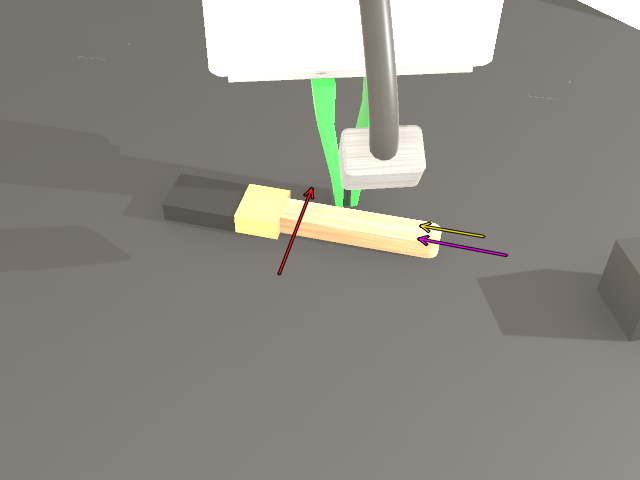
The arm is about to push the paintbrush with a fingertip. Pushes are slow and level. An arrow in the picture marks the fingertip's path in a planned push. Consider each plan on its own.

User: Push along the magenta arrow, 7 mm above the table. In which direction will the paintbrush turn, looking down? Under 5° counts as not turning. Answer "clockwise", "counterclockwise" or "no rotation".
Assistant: no rotation

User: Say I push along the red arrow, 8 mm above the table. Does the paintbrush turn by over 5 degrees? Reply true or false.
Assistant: true
